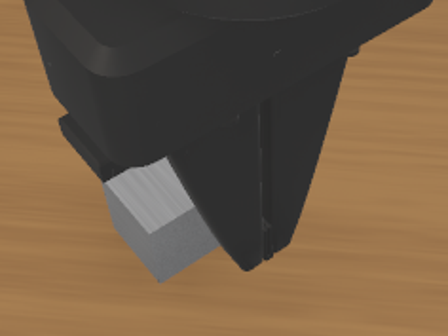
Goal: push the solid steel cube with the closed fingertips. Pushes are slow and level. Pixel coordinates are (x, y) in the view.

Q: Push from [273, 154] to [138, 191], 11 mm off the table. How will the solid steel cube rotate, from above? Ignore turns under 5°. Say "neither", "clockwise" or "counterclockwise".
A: counterclockwise
